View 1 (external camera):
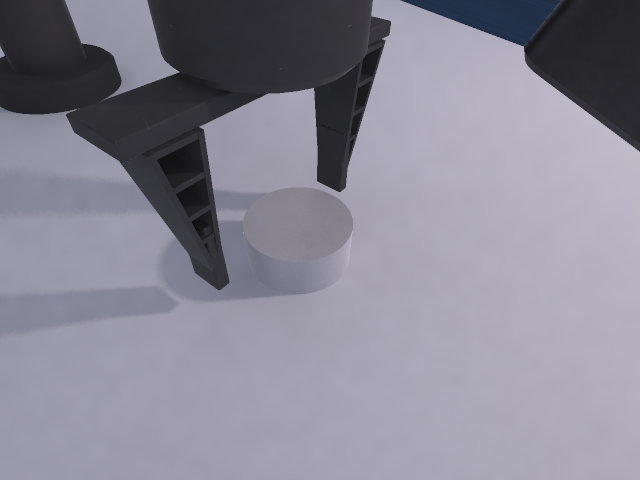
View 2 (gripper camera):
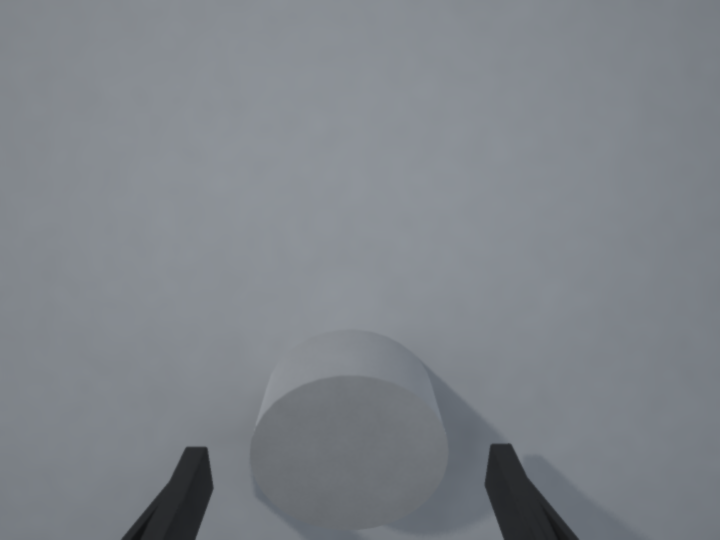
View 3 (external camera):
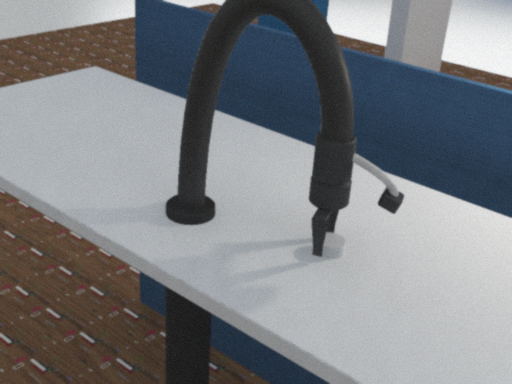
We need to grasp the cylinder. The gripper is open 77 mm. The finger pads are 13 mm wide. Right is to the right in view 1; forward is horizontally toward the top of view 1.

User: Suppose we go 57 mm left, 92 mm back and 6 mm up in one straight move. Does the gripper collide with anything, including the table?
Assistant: Yes.
